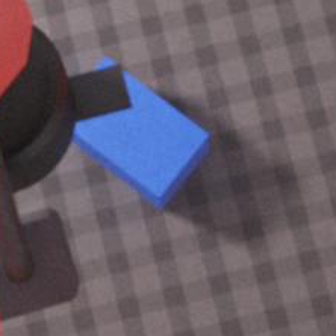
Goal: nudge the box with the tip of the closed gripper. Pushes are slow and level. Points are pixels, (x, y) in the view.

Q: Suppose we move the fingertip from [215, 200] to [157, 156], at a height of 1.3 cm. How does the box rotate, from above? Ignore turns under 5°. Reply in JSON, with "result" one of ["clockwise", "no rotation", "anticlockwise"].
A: {"result": "no rotation"}
